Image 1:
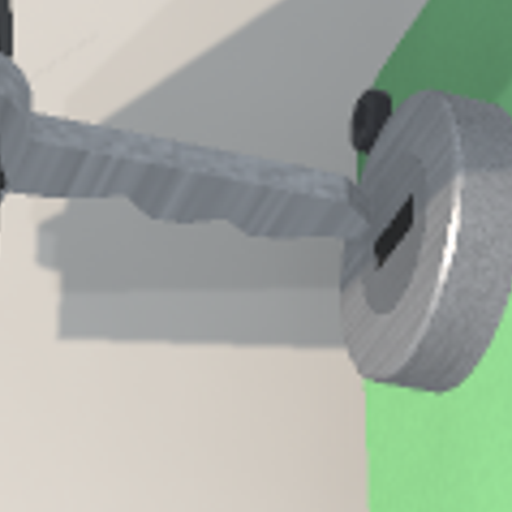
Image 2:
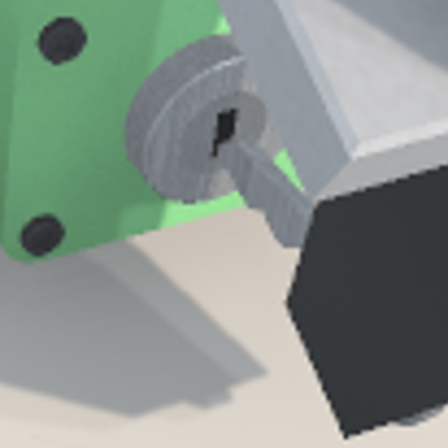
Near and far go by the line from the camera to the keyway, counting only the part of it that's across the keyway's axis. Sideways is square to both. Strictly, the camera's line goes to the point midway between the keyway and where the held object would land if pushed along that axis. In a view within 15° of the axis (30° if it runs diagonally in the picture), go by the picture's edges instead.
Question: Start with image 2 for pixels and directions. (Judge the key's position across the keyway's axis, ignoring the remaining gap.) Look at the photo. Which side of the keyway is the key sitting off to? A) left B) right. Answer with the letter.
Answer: A
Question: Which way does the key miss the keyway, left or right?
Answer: left
